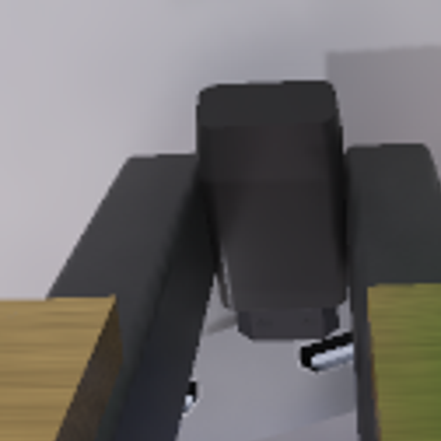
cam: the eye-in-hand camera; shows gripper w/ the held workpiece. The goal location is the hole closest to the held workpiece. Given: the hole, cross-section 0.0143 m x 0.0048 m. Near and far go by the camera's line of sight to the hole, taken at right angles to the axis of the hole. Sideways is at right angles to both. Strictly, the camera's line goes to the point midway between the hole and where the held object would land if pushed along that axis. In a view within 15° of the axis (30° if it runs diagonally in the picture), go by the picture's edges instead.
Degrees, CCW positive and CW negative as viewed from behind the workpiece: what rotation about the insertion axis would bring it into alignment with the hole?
4°
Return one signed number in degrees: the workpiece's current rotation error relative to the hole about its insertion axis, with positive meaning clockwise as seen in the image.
4
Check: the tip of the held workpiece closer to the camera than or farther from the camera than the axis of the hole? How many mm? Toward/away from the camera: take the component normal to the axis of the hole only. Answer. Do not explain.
farther, 2 mm
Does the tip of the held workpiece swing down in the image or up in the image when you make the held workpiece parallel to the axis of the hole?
up
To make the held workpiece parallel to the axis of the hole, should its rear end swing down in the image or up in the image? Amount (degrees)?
down, 25 deg
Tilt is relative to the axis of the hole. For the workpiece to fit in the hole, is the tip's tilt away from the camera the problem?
Yes
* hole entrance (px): [344, 348]
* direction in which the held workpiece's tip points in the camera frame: [0.05, 0.69, 0.72]
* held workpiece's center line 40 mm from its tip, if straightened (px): [138, 197]
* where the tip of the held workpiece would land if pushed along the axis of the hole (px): [322, 357]
